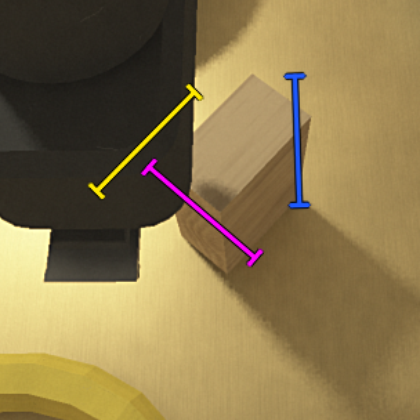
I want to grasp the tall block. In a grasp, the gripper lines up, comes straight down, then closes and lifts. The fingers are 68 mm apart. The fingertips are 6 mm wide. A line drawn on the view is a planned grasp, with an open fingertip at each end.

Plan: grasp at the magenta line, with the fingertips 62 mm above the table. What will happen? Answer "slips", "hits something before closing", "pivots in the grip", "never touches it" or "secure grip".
secure grip
